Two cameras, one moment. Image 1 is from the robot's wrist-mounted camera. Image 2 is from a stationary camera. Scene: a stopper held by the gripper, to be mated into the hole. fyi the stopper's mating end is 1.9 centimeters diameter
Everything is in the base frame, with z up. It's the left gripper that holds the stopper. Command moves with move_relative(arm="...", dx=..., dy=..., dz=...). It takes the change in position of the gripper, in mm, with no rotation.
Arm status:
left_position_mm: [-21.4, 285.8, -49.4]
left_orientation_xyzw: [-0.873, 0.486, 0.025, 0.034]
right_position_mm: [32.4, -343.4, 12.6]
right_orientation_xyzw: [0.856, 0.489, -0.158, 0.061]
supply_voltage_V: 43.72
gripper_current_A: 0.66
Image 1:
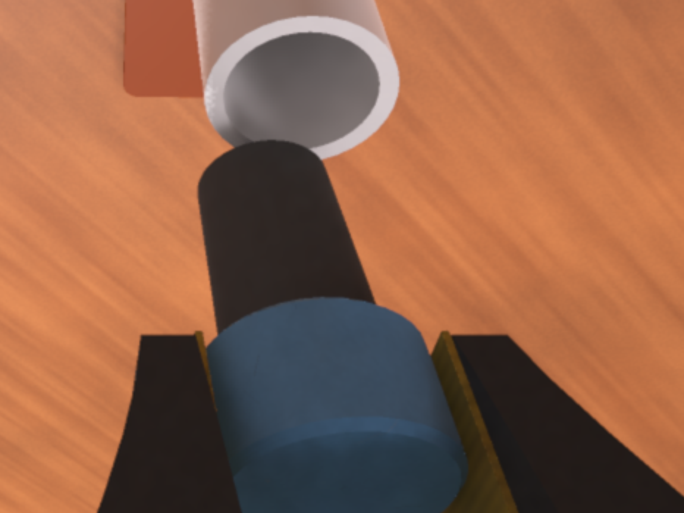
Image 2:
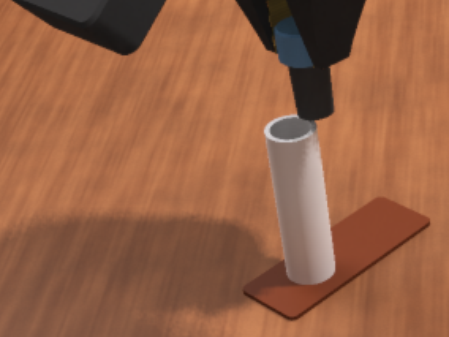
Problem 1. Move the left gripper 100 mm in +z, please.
move_relative(arm="left", dx=0.0, dy=0.0, dz=100.0)
